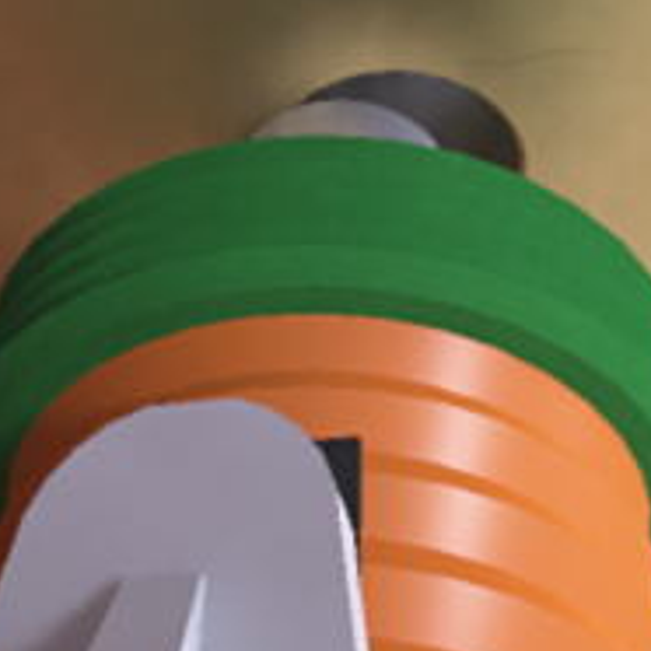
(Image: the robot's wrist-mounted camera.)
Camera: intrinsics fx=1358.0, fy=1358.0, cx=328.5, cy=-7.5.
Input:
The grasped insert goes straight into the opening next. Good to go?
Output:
No. Move the grasped insert 3.9 mm right. Then guide it straight in.
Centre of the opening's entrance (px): [394, 172]
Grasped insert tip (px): [342, 181]
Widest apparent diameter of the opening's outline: 249 px
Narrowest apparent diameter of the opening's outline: 182 px
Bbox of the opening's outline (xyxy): [271, 75, 520, 258]
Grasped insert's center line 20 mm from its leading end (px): [333, 394]
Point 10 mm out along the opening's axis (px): [395, 272]
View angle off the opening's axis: 43 degrees
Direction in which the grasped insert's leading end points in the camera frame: [0.04, -0.56, 0.83]
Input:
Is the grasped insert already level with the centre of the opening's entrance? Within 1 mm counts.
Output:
Yes
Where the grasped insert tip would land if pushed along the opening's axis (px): [342, 177]
